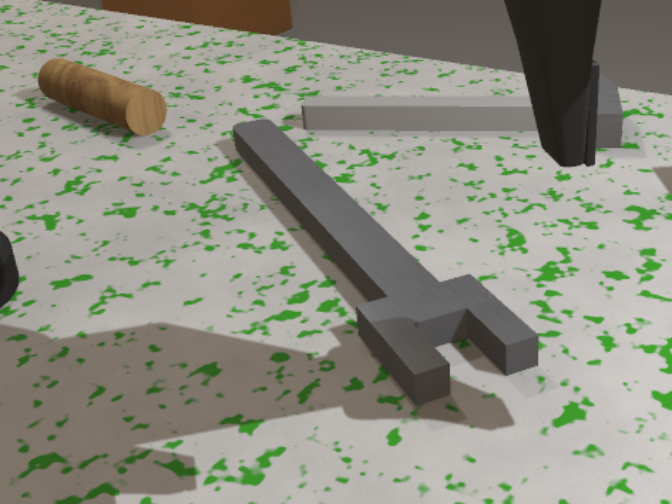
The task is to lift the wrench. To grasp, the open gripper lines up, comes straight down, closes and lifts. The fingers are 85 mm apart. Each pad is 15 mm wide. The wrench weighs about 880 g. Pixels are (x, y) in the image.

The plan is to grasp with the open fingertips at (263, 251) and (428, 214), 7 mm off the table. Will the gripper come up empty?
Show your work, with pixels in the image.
Way in: clear.
The fingers overlap it by 7 mm from their tips.
Width at the pads: 24 mm
Once gripped, the pads press on it head-on.
Weight: about 880 g
Center of mass: (347, 233), 0 mm horizontally from the middle of where it's gripped
The pads can hold that.
Answer: No
